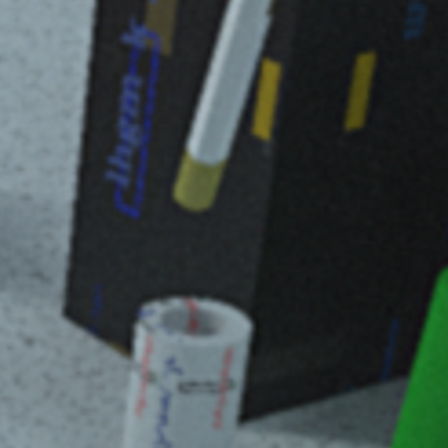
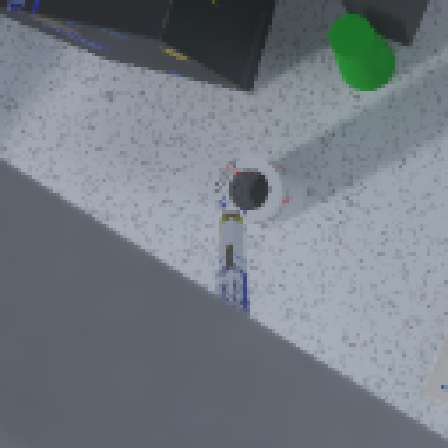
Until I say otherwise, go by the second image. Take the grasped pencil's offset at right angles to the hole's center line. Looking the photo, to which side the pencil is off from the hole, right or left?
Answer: Right

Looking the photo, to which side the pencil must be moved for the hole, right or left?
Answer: Left

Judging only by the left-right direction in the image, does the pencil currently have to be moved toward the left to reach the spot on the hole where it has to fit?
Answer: Yes

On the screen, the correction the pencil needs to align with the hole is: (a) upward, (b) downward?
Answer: (a) upward

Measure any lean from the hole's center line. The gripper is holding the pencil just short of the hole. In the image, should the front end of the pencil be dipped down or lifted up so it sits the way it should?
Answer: down

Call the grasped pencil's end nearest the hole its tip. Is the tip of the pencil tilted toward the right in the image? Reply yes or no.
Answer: no

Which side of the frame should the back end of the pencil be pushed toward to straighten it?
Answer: Left

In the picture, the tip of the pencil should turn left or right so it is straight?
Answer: right
